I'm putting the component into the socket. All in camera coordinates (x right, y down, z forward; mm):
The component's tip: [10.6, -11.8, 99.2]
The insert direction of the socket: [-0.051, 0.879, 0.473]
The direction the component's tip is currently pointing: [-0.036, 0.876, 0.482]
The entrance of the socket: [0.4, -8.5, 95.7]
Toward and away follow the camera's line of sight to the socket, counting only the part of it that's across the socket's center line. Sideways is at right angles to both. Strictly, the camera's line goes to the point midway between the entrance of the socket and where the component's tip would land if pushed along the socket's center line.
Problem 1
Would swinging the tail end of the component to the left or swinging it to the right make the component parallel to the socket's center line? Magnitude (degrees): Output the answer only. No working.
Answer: 1 degree right
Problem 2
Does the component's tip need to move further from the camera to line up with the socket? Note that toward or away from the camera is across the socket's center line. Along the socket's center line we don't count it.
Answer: no
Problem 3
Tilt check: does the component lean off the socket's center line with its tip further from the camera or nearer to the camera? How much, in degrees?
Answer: 1 degree further
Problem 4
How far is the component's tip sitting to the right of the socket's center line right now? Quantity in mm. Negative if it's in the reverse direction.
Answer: 9.7
